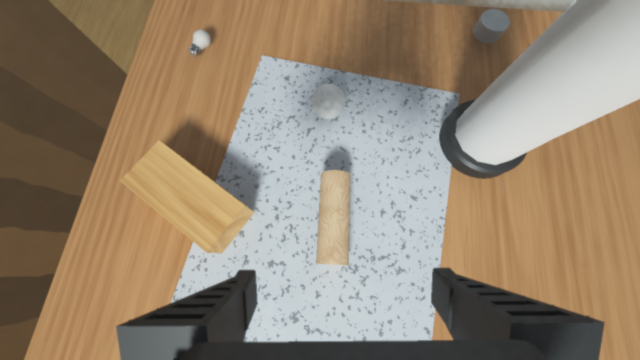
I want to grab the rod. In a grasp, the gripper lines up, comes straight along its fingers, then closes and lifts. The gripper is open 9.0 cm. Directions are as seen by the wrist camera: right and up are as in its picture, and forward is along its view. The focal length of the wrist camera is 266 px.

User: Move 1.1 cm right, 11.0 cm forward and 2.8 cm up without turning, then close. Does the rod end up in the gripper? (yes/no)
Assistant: no

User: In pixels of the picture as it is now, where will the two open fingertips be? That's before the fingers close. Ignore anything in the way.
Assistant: (297, 209) and (393, 208)
